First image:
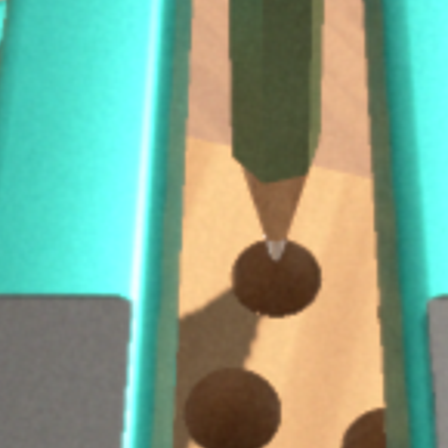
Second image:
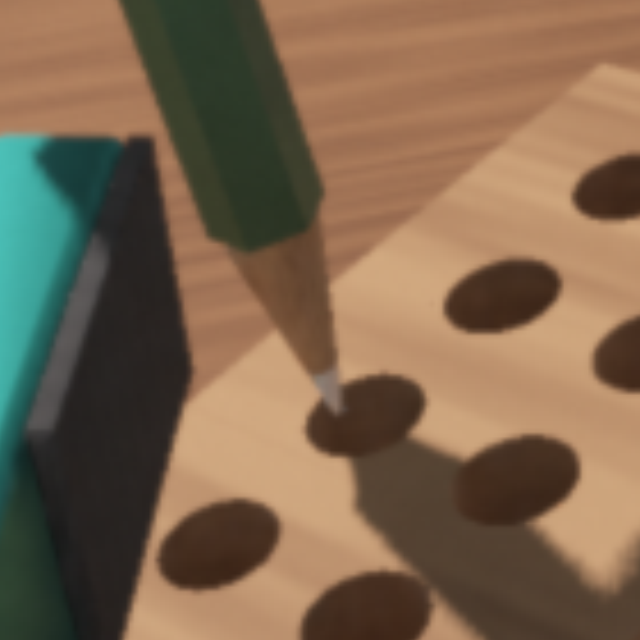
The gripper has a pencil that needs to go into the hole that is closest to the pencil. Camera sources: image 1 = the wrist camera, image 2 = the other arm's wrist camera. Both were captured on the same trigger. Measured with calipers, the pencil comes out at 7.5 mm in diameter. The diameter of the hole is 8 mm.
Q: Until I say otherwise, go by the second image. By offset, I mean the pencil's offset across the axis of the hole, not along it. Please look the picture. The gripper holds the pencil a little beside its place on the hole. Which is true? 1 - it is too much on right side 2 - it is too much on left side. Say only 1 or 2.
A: 2

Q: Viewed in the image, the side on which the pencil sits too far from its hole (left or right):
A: Left

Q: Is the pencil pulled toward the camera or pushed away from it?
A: pushed

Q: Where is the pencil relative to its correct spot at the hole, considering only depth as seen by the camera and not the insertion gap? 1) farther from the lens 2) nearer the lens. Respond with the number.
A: 1

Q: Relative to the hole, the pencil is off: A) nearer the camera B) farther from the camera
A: B
